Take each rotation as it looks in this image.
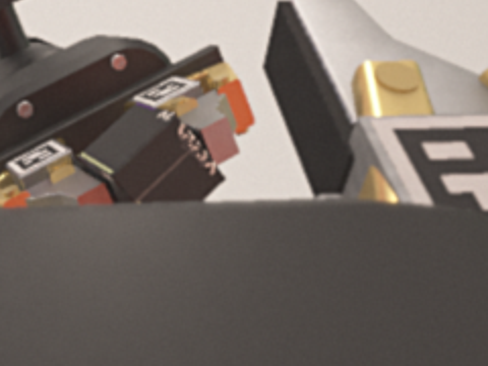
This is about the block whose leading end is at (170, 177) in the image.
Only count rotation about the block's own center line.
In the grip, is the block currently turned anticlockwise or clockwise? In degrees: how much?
16° anticlockwise
